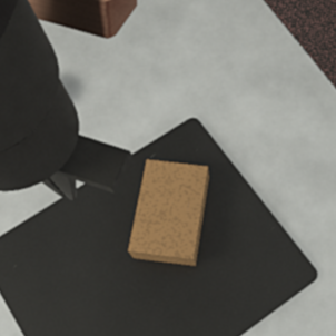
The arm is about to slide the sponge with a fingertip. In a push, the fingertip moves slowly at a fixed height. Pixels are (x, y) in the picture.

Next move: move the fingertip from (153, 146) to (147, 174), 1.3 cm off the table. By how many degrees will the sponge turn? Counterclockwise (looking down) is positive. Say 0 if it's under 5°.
6
